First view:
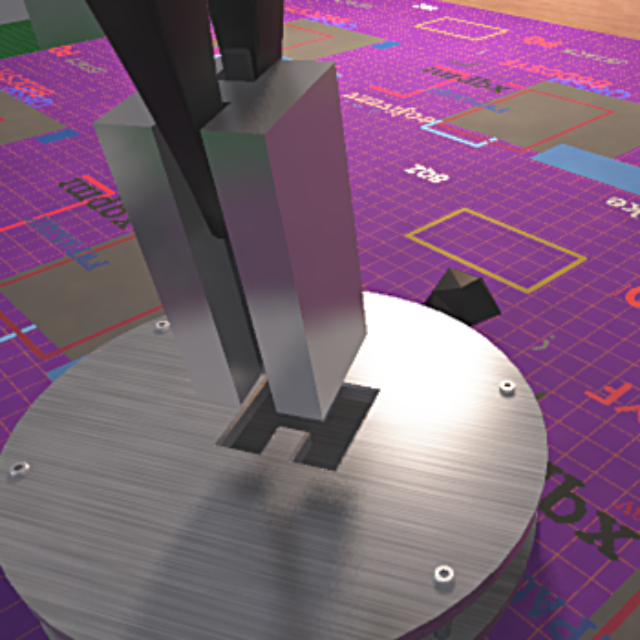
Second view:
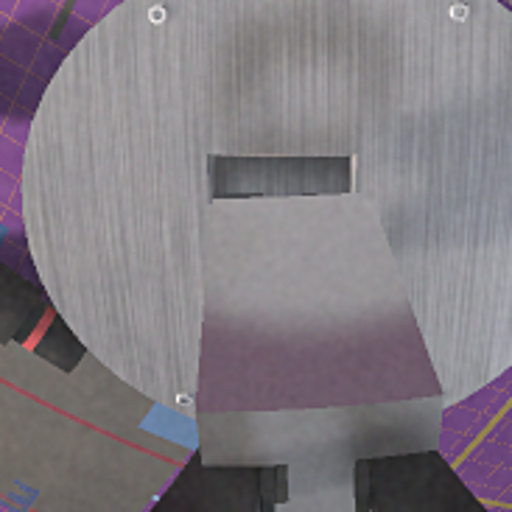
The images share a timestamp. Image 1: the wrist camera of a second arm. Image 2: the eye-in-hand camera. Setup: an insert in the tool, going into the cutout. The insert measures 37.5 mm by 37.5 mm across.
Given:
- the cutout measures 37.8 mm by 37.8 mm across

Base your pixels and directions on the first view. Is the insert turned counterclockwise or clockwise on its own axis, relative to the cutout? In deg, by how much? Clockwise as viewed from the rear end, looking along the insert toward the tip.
counterclockwise, 1 deg
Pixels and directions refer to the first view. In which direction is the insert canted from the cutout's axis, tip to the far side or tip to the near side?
far side
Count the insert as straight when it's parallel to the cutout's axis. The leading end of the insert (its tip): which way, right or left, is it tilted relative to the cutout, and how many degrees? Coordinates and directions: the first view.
Right, 3°
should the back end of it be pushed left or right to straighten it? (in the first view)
right
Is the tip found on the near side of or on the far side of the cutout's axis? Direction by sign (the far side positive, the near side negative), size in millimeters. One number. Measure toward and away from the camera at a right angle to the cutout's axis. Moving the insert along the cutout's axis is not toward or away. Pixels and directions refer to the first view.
-2.7
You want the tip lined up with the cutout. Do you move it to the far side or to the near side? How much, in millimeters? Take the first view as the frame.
far side, 2.7 mm
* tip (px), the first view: [286, 365]
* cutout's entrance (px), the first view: [301, 415]
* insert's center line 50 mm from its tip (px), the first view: [246, 201]
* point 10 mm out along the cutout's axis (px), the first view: [297, 391]
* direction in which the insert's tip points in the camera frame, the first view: [0.07, 0.67, 0.74]
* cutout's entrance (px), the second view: [282, 219]
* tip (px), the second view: [293, 260]
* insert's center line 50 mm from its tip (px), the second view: [309, 391]
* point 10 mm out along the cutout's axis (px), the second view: [281, 236]
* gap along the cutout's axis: 22.1 mm
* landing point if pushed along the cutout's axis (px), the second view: [294, 220]
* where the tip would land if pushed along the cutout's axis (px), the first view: [295, 422]
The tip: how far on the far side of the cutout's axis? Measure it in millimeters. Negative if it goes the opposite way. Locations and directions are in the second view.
0.3
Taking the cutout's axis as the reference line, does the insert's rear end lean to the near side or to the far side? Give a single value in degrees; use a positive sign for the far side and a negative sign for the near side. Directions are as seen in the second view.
1
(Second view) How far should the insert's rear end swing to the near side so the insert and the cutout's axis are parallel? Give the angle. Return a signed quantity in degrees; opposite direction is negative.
1
